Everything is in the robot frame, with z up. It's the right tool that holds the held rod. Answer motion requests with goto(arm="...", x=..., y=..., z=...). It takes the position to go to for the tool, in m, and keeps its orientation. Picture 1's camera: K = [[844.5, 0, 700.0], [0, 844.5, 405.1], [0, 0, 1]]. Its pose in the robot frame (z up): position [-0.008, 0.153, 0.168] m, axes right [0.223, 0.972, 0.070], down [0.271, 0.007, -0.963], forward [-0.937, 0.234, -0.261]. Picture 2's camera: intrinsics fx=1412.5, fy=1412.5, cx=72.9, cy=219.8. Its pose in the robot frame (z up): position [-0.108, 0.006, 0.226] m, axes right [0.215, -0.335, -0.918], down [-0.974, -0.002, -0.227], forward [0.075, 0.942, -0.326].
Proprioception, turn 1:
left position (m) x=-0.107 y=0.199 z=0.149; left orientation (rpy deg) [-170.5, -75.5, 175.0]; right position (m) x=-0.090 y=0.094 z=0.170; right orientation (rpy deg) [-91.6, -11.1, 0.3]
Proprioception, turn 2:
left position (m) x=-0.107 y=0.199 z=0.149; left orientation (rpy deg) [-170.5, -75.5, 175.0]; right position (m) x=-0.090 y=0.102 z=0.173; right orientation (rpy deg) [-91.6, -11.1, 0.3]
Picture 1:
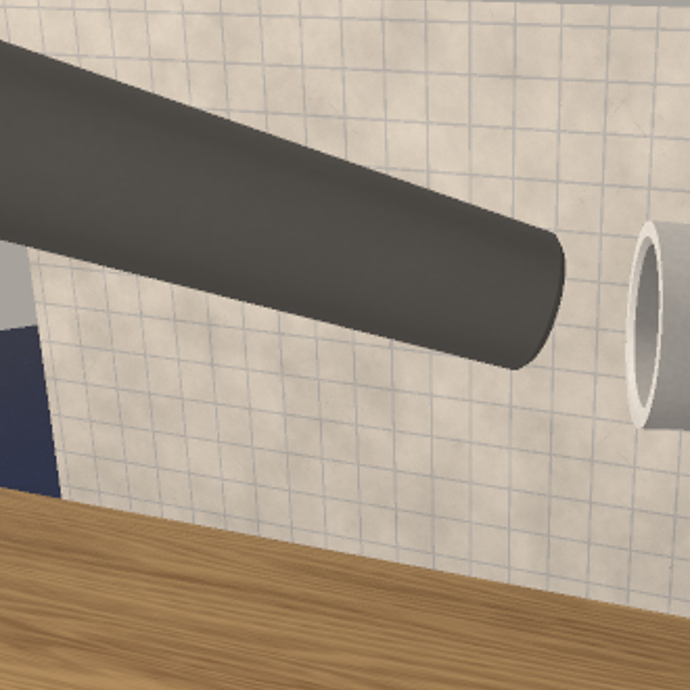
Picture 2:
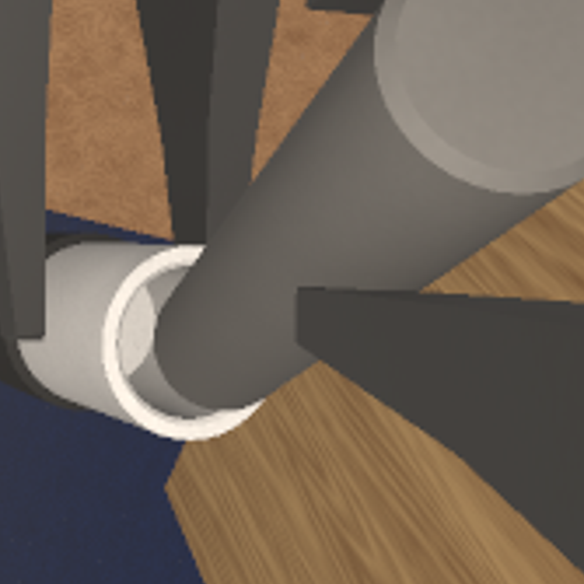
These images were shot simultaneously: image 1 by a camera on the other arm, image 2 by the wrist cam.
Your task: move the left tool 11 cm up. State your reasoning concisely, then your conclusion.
Now at x=-0.107 y=0.199 z=0.149
Move by x=0.000 y=0.000 z=0.110
x: -0.107 + 0.000 = -0.107
y: 0.199 + 0.000 = 0.199
z: 0.149 + 0.110 = 0.259
So: goto(arm="left", x=-0.107, y=0.199, z=0.259)
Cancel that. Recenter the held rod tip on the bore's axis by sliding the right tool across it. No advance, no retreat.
goto(arm="right", x=-0.090, y=0.102, z=0.171)
